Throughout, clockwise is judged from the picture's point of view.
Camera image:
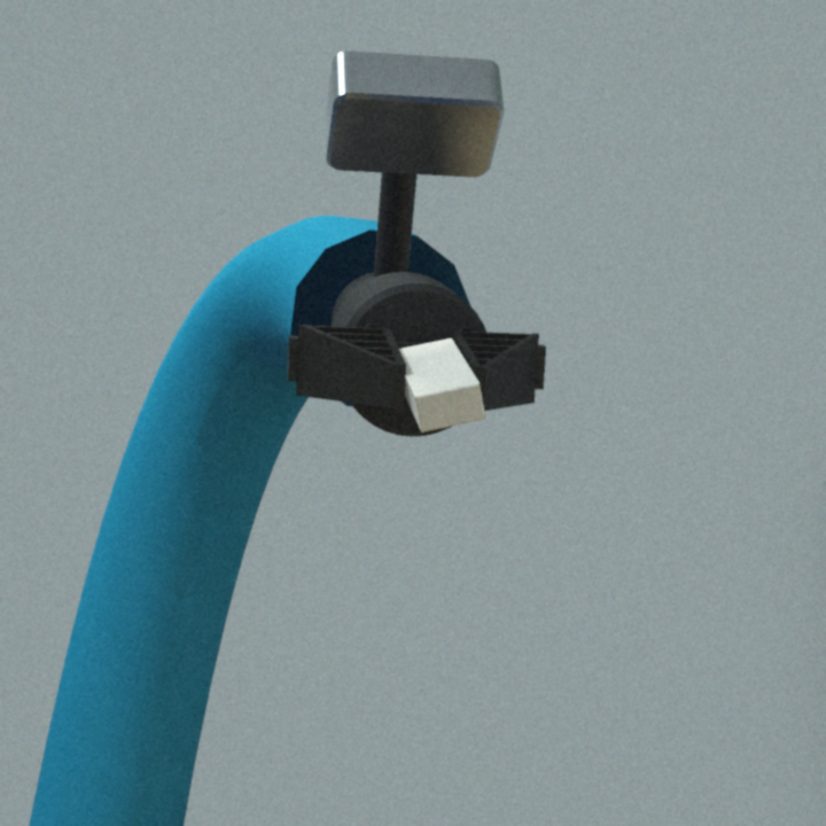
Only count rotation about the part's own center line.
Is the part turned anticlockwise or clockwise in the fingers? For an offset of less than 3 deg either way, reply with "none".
anticlockwise
